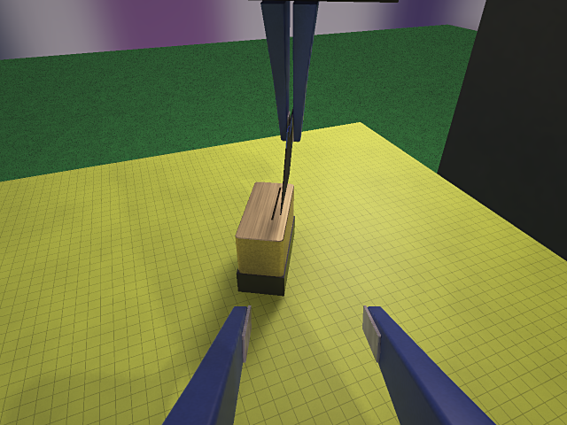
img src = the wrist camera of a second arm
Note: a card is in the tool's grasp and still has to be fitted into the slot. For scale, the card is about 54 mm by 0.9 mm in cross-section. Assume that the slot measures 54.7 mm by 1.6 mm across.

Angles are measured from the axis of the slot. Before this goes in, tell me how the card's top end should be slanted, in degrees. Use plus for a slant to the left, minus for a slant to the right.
+3°
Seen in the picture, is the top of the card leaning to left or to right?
right
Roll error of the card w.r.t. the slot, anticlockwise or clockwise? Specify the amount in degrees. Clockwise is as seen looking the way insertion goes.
1° clockwise
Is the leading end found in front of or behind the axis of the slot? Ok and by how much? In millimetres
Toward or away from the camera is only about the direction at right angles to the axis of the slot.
4 mm in front
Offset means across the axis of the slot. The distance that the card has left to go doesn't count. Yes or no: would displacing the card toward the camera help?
No
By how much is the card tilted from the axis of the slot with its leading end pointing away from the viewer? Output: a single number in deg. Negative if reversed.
+11
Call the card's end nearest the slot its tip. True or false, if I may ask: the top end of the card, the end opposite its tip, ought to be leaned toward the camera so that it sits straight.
False
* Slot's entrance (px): [276, 202]
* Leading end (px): [285, 193]
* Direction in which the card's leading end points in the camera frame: [-0.06, 0.68, 0.73]
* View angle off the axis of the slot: 56°
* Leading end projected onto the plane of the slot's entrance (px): [285, 205]
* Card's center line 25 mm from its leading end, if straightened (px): [285, 169]
